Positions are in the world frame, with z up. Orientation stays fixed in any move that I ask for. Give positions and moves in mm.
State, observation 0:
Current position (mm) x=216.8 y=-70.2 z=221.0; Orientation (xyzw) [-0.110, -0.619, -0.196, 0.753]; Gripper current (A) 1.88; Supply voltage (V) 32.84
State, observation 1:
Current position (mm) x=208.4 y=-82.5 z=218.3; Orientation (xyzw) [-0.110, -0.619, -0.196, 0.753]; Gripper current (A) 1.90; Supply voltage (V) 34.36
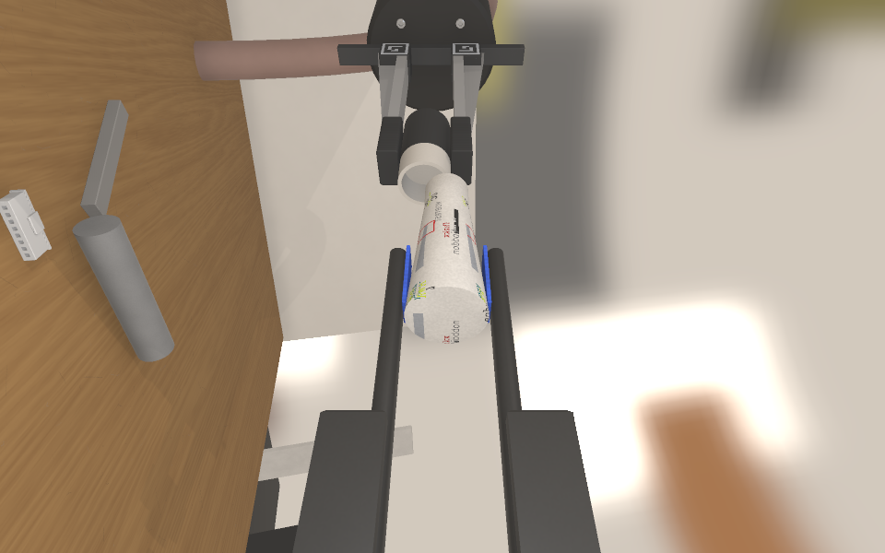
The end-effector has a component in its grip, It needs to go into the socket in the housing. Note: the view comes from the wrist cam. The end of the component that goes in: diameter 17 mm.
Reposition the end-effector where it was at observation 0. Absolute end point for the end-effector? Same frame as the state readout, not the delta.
x=216.8 y=-70.2 z=221.0
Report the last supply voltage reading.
34.36 V
